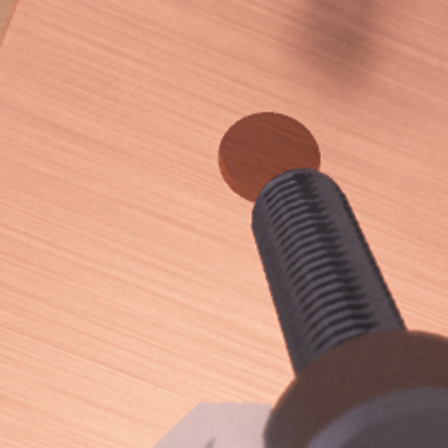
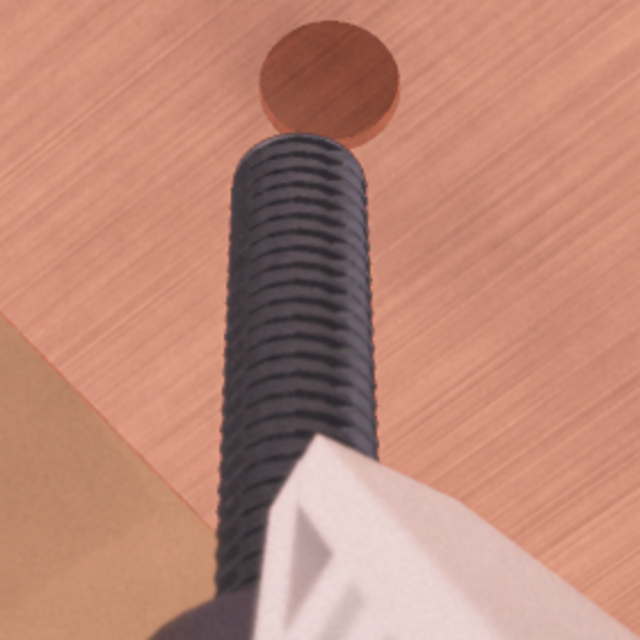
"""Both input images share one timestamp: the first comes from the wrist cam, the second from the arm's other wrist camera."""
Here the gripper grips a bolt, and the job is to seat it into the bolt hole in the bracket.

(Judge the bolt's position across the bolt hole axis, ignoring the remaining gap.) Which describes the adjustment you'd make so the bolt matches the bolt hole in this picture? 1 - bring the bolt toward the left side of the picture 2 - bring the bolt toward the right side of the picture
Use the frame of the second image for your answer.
2

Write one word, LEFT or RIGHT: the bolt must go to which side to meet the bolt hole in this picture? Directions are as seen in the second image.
RIGHT

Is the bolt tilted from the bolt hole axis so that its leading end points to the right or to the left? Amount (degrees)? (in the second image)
right, 0.3°

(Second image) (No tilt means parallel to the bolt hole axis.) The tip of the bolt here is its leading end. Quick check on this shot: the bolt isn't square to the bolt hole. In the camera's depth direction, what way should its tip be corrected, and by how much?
Away from the camera, 14.9°

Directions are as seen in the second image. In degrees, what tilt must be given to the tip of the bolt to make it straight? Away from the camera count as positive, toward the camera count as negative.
+14.9°

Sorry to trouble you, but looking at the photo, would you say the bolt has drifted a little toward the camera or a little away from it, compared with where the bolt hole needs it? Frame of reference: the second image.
away
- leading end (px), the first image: [299, 213]
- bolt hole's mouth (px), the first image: [269, 159]
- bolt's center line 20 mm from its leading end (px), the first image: [344, 335]
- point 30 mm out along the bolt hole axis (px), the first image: [223, 382]
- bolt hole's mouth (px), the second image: [329, 87]
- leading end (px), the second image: [299, 181]
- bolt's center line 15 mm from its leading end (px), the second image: [299, 373]
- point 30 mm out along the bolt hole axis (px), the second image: [339, 337]
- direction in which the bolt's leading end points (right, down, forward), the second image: [0.04, -0.51, 0.86]
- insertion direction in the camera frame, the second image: [0.04, -0.27, 0.96]
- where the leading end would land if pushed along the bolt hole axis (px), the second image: [298, 125]
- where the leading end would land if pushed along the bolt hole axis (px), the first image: [306, 165]
